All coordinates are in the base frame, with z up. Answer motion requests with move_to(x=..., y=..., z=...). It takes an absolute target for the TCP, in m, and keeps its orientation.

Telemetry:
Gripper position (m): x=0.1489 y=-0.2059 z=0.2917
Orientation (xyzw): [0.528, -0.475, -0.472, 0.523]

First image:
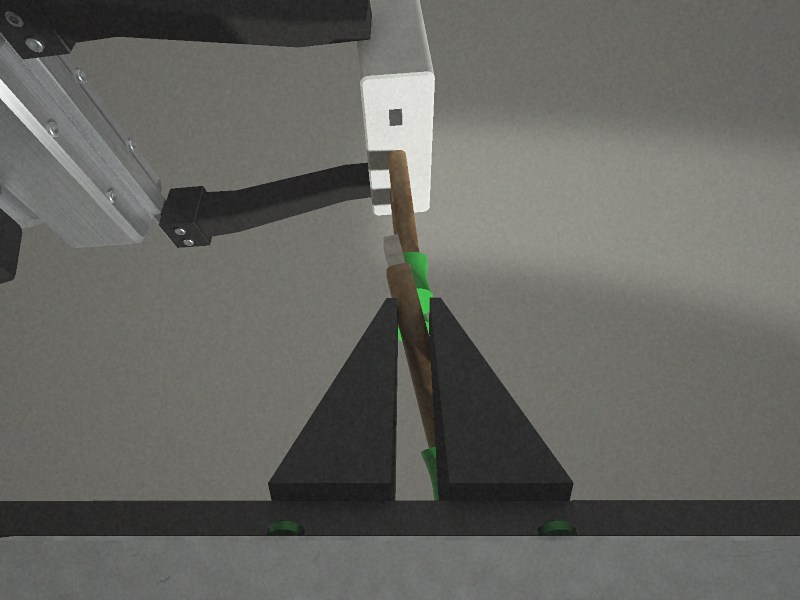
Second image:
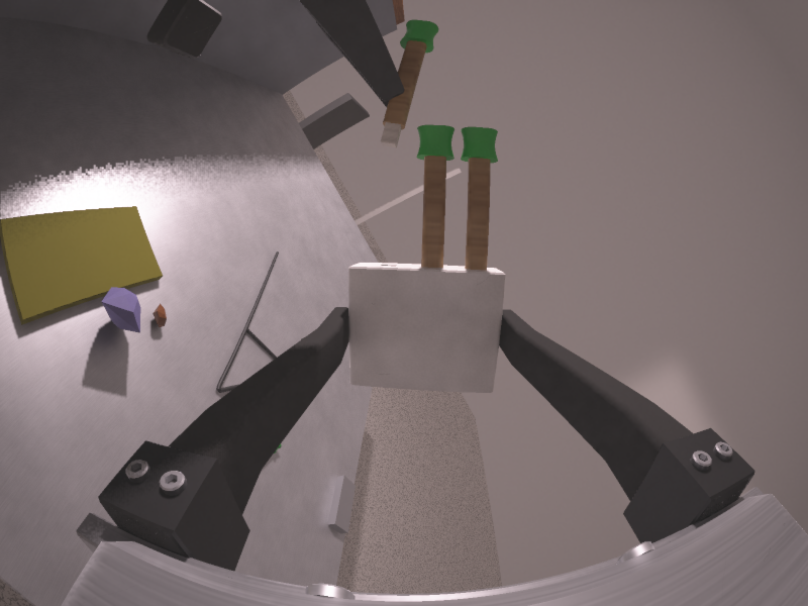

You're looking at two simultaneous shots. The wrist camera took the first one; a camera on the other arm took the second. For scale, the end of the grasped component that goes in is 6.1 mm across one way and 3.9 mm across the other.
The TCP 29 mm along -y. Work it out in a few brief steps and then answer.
Now at x=0.1489 y=-0.2059 z=0.2917
Move by x=0.0000 y=-0.0290 z=0.0000
x: 0.1489 + 0.0000 = 0.1489
y: -0.2059 - 0.0290 = -0.2349
z: 0.2917 + 0.0000 = 0.2917
=> move_to(x=0.1489, y=-0.2349, z=0.2917)
